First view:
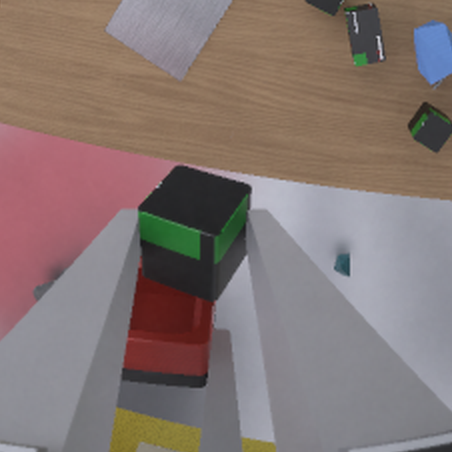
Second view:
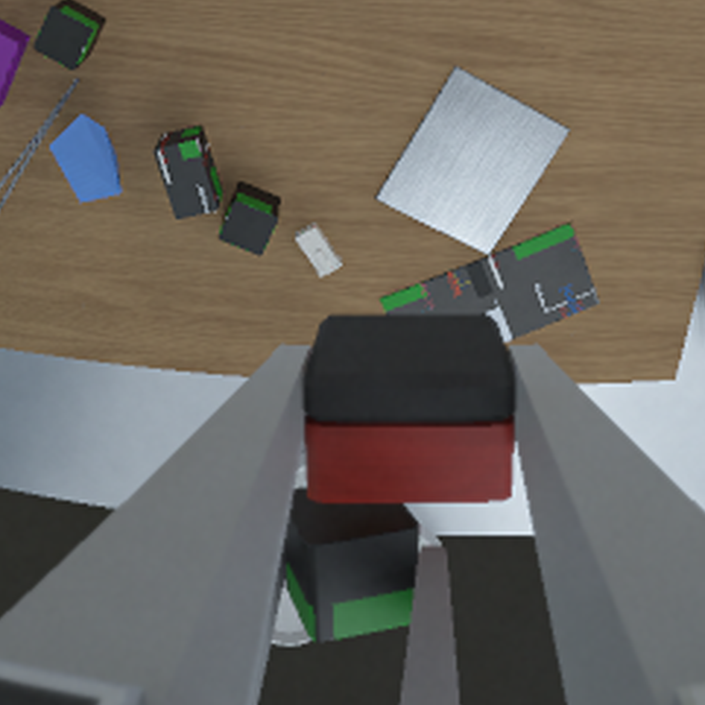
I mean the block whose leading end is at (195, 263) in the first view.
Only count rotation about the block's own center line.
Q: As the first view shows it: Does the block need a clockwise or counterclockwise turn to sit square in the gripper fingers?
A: counterclockwise
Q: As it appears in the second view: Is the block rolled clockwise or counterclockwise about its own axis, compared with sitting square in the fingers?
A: counterclockwise
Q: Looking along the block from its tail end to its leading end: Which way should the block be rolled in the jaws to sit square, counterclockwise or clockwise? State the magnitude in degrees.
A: counterclockwise, 27°
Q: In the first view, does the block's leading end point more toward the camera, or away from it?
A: away
